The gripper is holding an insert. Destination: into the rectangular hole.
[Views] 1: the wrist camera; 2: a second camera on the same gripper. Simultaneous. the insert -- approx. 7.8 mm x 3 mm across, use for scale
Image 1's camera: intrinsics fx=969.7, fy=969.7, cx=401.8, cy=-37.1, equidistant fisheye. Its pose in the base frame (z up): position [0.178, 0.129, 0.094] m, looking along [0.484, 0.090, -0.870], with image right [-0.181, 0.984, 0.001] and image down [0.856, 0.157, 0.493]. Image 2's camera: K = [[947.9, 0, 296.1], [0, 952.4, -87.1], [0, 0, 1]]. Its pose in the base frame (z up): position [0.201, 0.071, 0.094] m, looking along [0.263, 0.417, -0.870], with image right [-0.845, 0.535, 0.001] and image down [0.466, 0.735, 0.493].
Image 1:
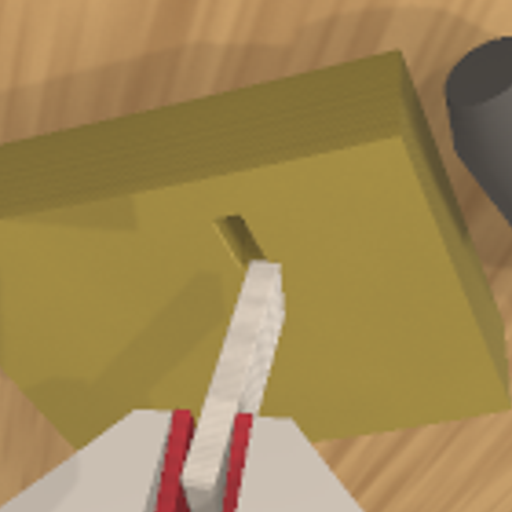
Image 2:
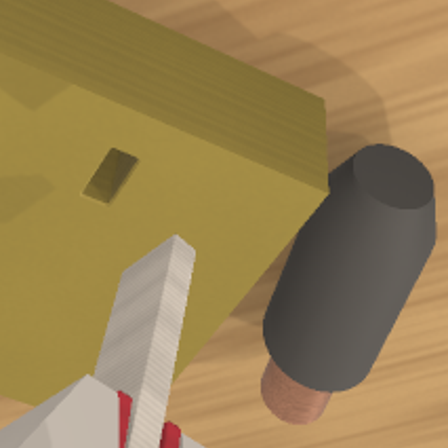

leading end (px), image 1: [268, 285]
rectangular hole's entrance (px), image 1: [239, 242]
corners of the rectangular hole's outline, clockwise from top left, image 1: [212, 221], [239, 215], [266, 263], [240, 267]
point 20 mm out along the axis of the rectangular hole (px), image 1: [216, 381]
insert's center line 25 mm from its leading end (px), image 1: [209, 485]
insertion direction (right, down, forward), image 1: [0.00, -0.49, 0.87]
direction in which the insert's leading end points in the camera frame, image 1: [0.11, -0.45, 0.89]
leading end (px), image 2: [159, 258]
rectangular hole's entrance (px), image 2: [109, 177]
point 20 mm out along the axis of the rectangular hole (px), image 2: [72, 336]
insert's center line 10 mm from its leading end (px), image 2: [140, 338]
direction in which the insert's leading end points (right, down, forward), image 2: [0.04, -0.39, 0.92]
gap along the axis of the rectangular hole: 10.9 mm
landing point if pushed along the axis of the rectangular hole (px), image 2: [171, 179]
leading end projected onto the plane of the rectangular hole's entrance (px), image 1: [278, 213]
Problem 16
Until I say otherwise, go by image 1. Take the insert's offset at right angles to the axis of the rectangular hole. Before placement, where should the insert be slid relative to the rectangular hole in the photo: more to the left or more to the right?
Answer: It should be slid more to the left.
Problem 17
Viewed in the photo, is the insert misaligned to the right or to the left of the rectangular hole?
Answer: Right
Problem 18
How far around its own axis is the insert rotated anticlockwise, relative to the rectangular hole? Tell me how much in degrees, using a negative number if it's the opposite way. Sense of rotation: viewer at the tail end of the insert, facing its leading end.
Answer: -17
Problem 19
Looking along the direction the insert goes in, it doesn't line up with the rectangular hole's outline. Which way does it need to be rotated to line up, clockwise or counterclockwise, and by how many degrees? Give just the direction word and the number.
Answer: counterclockwise 17
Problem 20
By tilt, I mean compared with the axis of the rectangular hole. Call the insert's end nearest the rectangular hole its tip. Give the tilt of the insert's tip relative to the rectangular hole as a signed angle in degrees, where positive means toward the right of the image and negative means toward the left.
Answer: +7°
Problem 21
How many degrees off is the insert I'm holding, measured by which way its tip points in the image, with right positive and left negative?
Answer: 7°
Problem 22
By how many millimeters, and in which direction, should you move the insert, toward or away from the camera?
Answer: 5.8 mm away from the camera
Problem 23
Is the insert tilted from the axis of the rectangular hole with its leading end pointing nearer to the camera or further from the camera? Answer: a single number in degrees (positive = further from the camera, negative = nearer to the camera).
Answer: +1
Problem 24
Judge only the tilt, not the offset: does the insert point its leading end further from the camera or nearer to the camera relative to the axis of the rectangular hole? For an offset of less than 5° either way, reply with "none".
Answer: none
